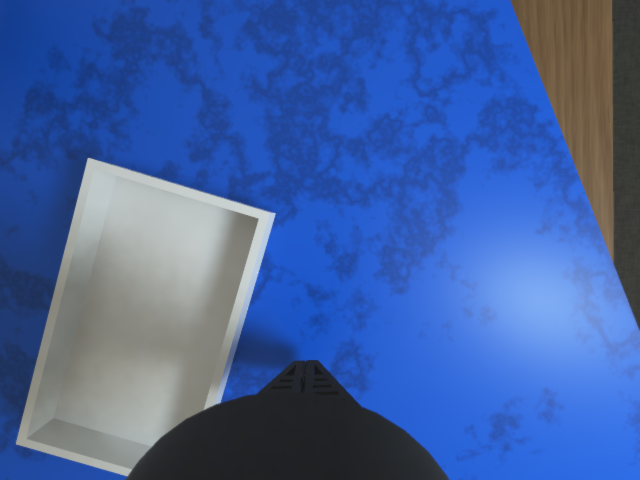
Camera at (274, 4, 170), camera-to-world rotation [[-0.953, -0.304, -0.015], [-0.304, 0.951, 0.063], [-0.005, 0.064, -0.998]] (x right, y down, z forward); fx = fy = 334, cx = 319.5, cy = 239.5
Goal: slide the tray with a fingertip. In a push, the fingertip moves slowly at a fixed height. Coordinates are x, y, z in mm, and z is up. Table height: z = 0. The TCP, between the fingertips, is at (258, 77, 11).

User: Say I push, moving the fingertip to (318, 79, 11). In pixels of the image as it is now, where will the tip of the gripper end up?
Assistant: (188, 339)

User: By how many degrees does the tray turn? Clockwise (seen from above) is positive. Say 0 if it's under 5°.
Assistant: 0

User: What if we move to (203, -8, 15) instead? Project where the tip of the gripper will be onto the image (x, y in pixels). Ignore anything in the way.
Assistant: (474, 240)
